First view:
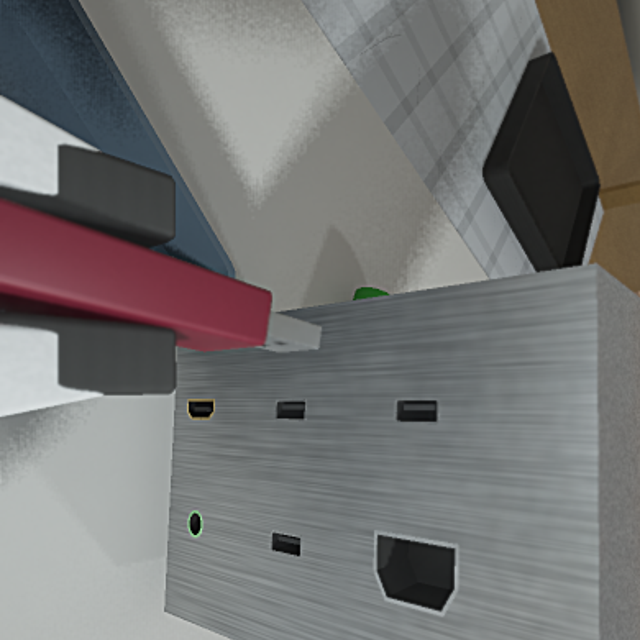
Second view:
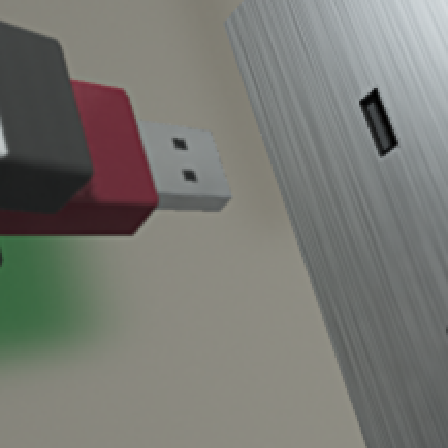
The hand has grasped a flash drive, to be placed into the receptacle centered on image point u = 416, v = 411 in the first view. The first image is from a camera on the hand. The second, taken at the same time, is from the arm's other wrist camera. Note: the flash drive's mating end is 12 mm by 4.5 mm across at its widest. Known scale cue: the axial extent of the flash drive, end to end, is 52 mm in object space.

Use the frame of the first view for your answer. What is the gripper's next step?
Tilt the flash drive's rear end 6 degrees down in the image, pivoting on its tip. Move the flash drive 13.4 mm down in the image and 7.7 mm closer to the camera. Then guide it straight in.
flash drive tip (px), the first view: (300, 339)
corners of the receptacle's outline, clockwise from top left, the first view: (396, 400), (437, 400), (437, 422), (396, 421)
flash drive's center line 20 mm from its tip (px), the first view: (188, 309)
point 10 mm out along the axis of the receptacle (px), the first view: (385, 411)
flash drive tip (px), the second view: (216, 171)
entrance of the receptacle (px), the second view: (378, 122)
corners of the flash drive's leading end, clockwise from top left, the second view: (211, 130), (233, 198), (220, 212), (199, 146)
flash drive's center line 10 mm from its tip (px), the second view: (147, 164)
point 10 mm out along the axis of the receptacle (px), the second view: (338, 109)
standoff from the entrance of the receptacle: 26.1 mm
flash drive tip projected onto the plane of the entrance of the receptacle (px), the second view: (339, 192)
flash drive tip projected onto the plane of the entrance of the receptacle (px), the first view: (396, 353)
